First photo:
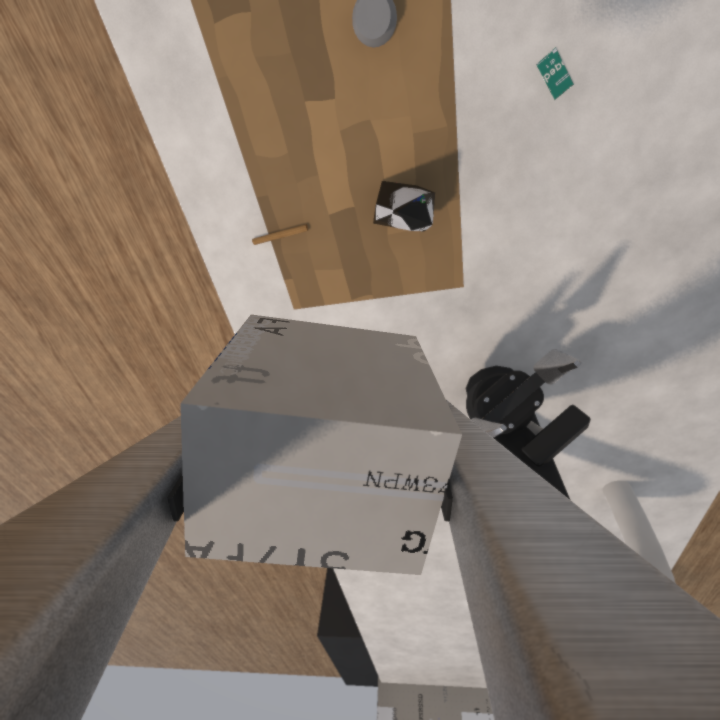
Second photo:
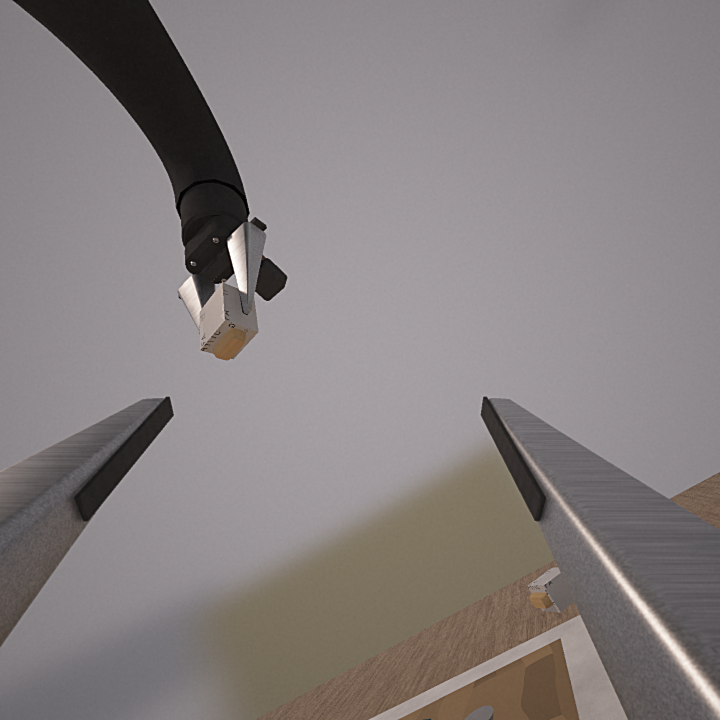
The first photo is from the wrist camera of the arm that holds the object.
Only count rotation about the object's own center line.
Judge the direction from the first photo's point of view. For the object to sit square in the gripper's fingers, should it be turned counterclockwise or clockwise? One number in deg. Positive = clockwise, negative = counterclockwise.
-9
